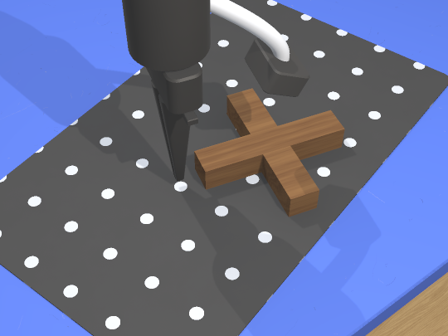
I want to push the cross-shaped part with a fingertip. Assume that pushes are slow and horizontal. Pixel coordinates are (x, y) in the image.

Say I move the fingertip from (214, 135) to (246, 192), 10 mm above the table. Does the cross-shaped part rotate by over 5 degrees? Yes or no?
Yes
